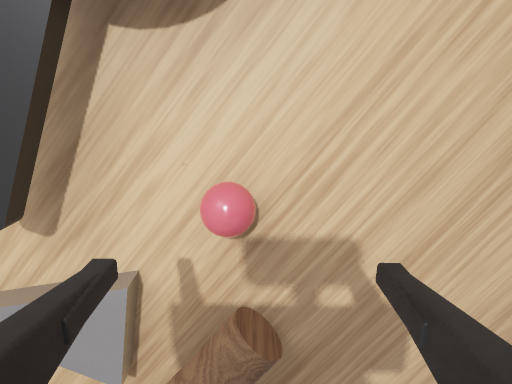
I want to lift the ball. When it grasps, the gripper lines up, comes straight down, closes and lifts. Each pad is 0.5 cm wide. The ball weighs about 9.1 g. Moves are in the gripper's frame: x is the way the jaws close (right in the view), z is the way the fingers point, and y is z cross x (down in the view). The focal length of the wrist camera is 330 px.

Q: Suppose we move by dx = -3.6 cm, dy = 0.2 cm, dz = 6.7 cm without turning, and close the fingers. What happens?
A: It's held firmly, and lifts cleanly.

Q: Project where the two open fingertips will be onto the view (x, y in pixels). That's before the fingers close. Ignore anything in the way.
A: [100, 208] and [266, 211]

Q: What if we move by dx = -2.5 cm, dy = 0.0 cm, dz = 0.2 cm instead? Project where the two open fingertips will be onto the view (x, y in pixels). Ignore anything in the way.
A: [47, 264] and [303, 268]

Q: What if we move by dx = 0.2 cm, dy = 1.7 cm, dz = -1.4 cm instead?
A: [112, 337] and [390, 340]
